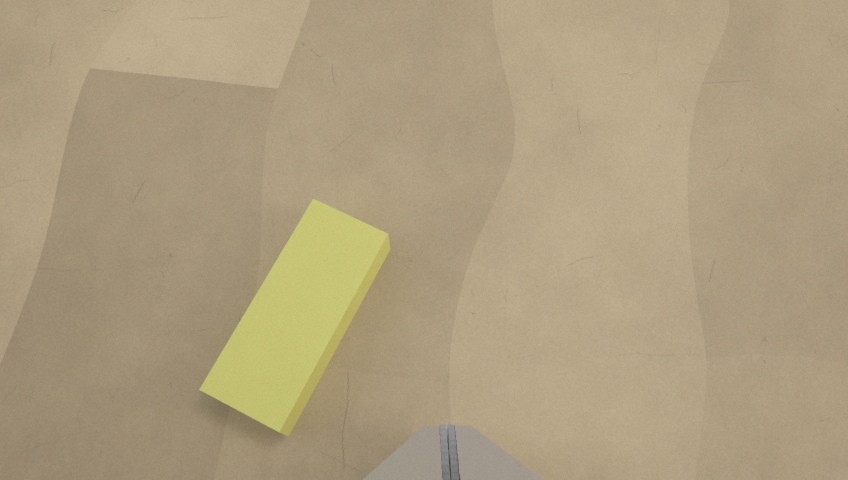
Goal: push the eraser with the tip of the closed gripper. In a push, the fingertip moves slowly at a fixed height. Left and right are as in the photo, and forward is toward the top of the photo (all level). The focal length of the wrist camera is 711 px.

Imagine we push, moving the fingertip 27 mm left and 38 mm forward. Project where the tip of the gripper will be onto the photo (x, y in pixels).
[336, 284]

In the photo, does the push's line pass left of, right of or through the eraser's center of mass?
Right of it

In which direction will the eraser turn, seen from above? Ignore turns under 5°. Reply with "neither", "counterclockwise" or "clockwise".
counterclockwise
